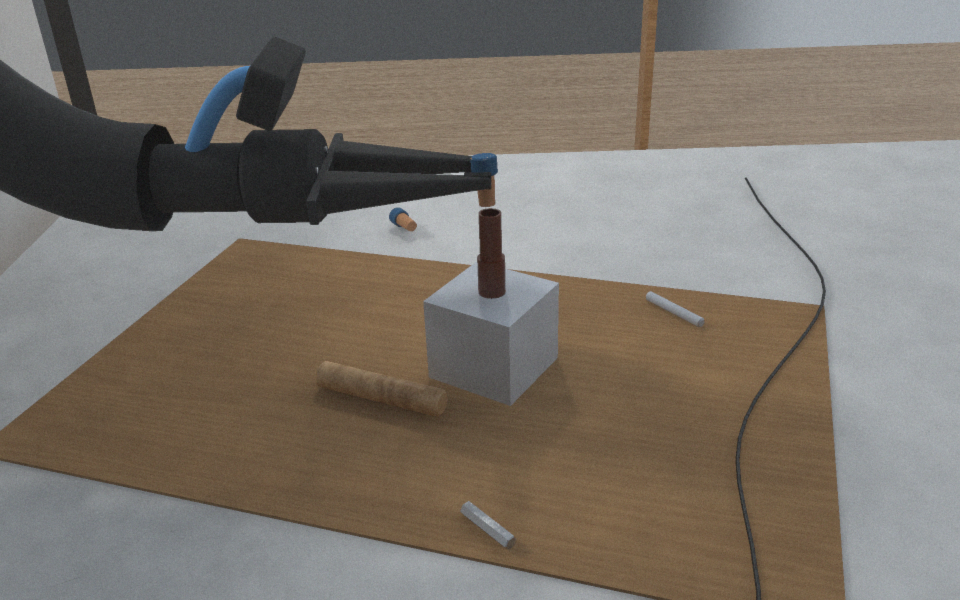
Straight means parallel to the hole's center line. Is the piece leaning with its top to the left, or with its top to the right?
Top to the left
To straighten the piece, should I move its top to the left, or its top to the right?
Top to the right
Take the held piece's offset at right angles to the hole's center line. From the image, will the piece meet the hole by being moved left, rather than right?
No
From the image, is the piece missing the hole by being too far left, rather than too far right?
Yes
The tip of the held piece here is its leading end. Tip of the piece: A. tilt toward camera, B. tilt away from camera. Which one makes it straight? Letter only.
B
